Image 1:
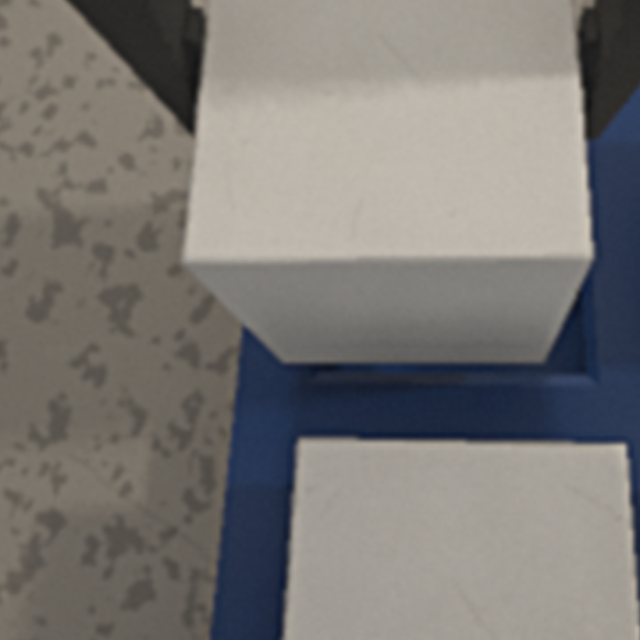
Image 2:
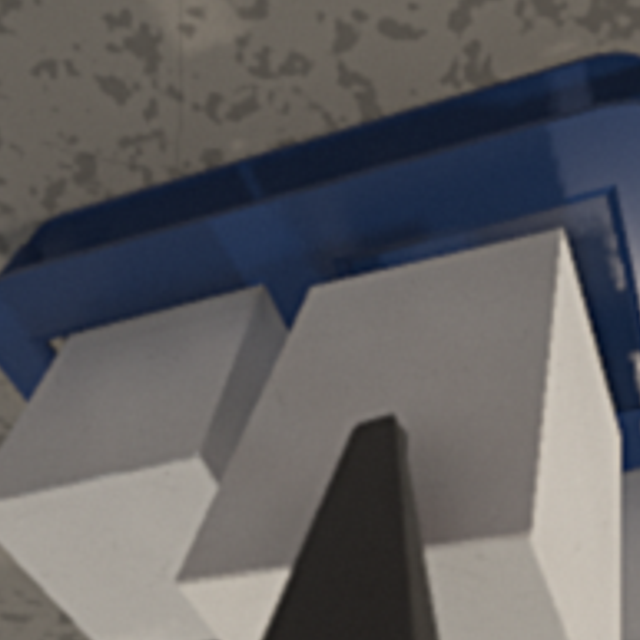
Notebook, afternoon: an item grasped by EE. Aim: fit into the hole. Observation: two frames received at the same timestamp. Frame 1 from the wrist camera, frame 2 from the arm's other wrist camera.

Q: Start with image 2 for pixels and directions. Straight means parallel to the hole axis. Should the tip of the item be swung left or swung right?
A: It should be swung left.

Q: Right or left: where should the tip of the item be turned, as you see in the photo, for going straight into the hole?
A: left

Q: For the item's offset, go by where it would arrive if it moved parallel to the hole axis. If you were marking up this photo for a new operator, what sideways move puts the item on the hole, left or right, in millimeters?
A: Right, 6.0 mm

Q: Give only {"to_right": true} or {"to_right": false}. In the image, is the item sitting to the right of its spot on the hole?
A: {"to_right": false}

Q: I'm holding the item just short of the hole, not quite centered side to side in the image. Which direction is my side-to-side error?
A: Leftward.

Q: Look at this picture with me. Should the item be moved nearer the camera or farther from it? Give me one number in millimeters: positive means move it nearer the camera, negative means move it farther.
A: -5.6 mm

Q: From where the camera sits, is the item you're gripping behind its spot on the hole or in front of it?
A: In front
